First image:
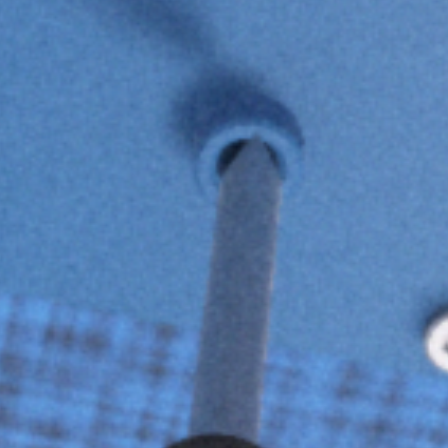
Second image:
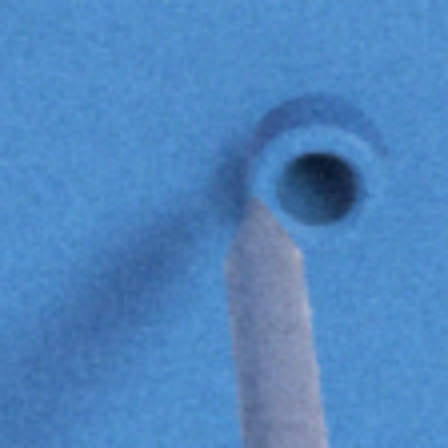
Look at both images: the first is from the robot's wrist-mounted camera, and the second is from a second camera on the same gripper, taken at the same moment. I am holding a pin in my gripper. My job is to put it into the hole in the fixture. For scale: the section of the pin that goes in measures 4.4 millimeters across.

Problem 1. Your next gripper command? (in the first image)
Tilt the pin's back end 4 deg to the right and 3 deg nearer to the camera, pivoting on its leading end. Move the pin 0.7 mm to the left and 3.6 mm further from the camera. Then slide it straight in.
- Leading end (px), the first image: [256, 137]
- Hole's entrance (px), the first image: [247, 169]
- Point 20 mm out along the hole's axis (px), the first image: [248, 315]
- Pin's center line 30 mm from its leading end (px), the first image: [228, 386]
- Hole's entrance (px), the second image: [317, 194]
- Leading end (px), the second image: [256, 201]
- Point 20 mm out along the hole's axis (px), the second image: [326, 376]
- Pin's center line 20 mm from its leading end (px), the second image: [279, 404]
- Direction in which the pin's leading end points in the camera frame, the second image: [-0.08, -0.68, 0.73]
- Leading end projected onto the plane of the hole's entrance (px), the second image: [256, 189]
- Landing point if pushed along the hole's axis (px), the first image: [256, 127]
